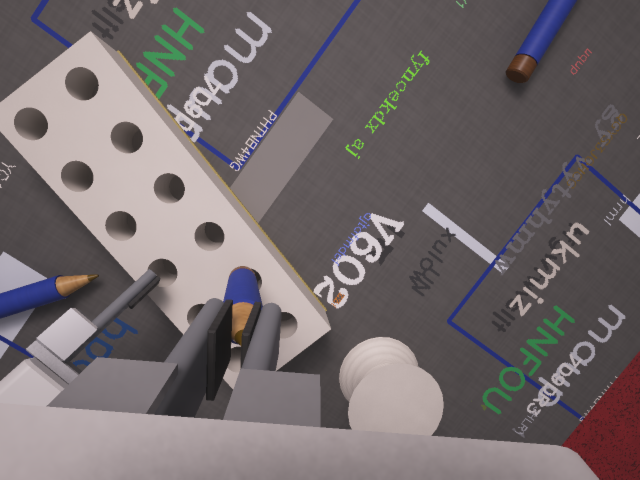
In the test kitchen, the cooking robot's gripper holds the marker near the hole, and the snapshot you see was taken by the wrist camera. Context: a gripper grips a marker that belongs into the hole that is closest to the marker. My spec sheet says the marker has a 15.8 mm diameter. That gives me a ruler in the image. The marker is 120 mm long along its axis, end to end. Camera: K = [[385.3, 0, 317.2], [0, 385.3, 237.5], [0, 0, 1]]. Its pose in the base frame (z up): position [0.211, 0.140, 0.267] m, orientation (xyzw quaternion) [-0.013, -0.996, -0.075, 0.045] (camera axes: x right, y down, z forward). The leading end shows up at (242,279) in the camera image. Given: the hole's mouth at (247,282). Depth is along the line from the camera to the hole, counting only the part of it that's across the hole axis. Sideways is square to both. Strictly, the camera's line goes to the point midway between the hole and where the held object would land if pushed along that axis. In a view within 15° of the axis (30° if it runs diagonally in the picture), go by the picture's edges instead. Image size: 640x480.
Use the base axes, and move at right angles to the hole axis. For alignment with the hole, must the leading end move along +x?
no

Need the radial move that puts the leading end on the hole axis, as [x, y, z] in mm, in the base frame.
[-2.4, 3.1, 0.0]

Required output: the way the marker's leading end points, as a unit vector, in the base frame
[0.10, 0.10, -0.99]

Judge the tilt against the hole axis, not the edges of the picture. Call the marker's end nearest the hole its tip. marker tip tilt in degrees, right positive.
-3

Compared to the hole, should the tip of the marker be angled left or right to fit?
Right.

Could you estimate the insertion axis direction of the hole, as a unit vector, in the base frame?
[0.00, 0.00, -1.00]

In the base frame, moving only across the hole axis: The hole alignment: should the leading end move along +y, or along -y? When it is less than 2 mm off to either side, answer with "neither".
+y

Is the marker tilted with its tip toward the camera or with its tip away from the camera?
It's tilted 7° with its tip away from the camera.

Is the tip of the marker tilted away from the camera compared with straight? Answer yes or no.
yes

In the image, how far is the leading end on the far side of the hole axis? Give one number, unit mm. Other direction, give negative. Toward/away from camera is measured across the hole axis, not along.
-2.0

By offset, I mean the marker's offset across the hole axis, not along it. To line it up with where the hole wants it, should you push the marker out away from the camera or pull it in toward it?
Push out

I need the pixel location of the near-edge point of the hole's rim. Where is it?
(252,268)

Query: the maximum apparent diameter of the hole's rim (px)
29

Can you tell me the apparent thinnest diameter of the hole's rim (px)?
28

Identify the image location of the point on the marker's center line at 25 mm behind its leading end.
(242,286)

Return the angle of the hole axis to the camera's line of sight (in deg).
16

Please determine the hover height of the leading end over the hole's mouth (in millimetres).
4.7

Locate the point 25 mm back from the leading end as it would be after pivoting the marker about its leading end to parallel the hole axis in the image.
(237,291)

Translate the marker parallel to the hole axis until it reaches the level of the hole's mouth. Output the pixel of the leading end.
(243,277)
